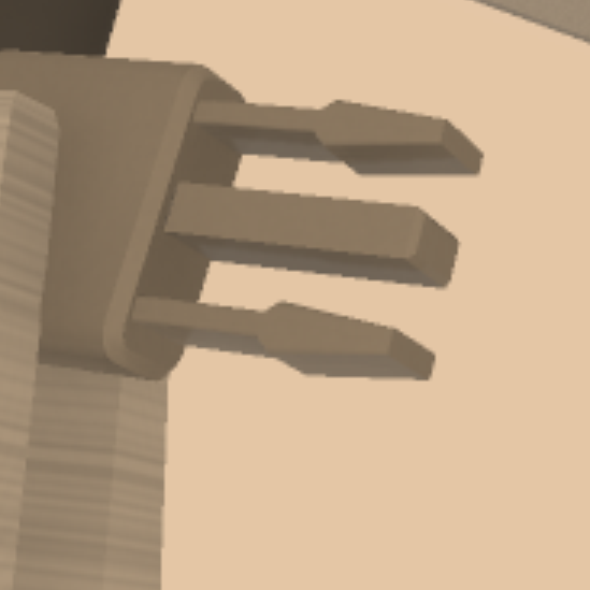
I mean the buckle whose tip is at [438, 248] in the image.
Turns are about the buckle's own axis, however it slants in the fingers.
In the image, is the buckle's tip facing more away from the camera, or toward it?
Toward
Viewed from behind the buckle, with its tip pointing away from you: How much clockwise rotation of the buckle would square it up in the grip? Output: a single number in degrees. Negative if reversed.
5
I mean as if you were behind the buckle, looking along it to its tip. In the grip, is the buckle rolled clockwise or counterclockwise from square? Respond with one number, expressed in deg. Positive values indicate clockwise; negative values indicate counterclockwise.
-5
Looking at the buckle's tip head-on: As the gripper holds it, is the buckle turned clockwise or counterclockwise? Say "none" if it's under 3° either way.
Clockwise
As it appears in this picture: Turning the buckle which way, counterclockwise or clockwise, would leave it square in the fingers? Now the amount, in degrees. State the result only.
Counterclockwise, 5°
